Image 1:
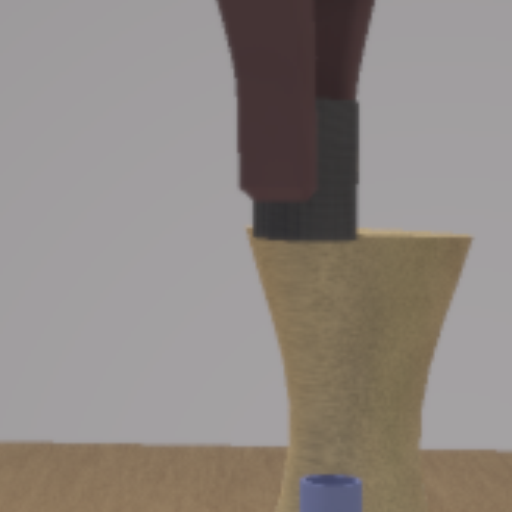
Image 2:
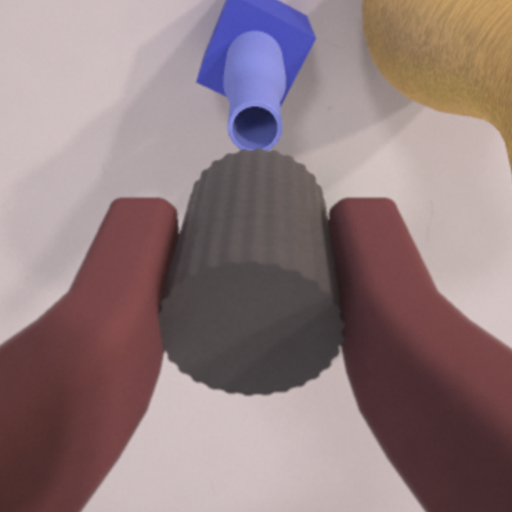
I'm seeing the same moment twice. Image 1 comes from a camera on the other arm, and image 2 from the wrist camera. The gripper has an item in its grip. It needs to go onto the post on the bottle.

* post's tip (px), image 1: [331, 480]
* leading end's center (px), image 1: [305, 238]
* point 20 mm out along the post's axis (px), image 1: [333, 367]
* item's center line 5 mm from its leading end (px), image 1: [305, 208]
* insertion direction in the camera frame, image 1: [-0.04, 0.97, 0.25]
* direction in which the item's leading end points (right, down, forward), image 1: [-0.03, 0.96, 0.28]
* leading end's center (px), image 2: [257, 211]
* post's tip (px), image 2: [255, 128]
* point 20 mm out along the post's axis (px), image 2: [255, 173]
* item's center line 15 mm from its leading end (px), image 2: [252, 284]
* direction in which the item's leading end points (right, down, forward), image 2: [0.04, -0.60, 0.80]
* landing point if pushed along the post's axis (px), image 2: [255, 101]
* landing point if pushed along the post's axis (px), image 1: [301, 477]
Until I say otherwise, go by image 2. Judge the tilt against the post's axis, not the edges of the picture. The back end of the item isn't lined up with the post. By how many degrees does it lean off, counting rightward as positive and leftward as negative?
-2.1°
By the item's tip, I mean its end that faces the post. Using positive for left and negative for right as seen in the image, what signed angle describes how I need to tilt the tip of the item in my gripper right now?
2.1°
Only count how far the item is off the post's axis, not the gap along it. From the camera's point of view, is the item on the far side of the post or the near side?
The near side
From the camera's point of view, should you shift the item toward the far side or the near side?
The far side
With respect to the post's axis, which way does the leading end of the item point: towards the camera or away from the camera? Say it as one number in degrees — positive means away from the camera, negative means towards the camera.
0.1
